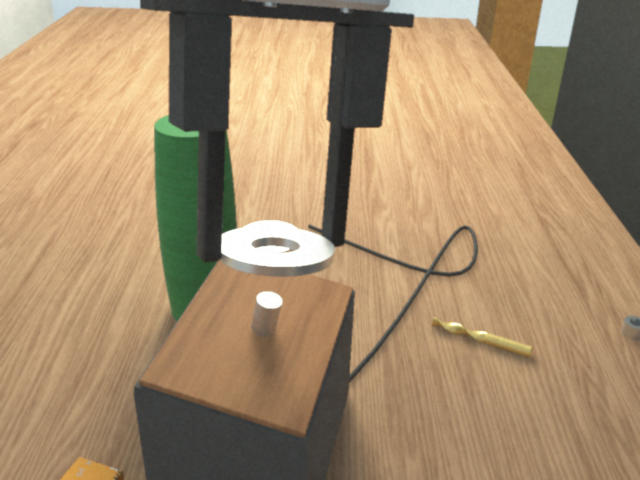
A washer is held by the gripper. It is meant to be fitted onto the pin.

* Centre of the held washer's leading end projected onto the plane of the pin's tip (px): (264, 304)
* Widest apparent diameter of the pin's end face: 26 px
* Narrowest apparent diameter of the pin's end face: 16 px
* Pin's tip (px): (269, 299)
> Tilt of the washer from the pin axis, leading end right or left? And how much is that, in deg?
Right, 8°
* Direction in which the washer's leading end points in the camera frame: [-0.07, 0.95, 0.32]
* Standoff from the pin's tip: 29.7 mm
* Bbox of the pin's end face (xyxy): [256, 291, 282, 308]
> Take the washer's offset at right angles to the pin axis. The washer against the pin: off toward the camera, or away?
toward the camera
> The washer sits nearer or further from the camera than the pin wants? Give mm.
Nearer, 4.6 mm.
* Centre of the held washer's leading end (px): (275, 255)
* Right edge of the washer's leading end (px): (333, 259)
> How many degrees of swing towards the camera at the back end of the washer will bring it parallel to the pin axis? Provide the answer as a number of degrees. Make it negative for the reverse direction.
14
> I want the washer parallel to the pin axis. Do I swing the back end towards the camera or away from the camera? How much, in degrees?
Towards, 14°
